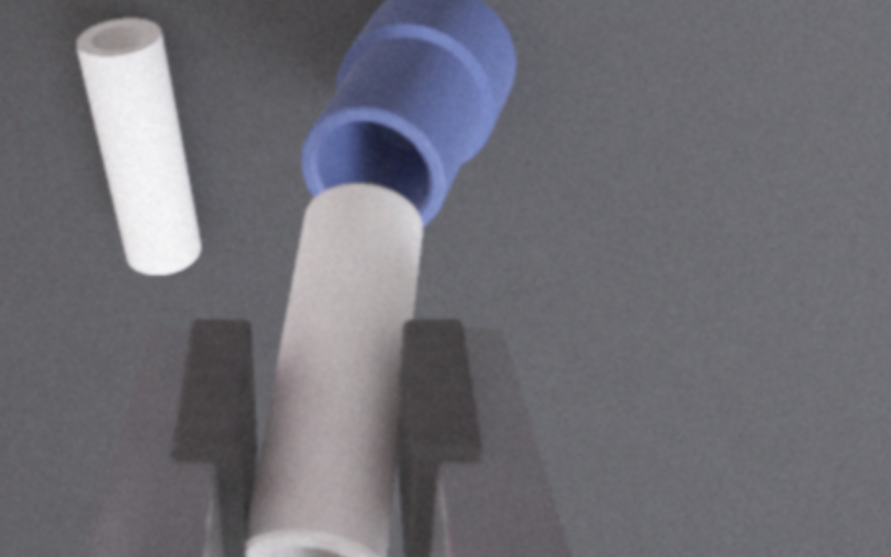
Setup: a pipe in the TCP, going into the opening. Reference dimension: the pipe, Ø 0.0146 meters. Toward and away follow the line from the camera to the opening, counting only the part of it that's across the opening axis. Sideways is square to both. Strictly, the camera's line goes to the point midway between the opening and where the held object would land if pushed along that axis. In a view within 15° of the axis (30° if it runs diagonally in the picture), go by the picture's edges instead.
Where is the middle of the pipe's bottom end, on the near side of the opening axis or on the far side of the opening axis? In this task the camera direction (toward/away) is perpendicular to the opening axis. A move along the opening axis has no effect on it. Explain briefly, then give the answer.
Tip at (363,225), opening at (371,175)
Gap along the axis ≈ 20.8 mm
Pushed straight in, it lands at (410,139)
Its miss has a component of 50.7 px to the near side
Scale that way ≈ 5.84 px/mm
Offset = 50.7 / 5.84 = 8.7 mm
=> Near side

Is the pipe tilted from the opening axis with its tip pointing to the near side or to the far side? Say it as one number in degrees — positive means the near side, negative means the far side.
7

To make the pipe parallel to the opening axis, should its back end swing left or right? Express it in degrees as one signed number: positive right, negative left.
-15

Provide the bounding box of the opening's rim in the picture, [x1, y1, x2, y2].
[315, 123, 428, 224]

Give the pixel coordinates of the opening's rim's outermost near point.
(395,132)

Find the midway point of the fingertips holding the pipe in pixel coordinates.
(327,387)

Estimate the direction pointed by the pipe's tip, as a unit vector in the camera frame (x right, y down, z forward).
[0.13, -0.80, 0.58]

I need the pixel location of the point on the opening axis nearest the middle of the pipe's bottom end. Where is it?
(321,261)
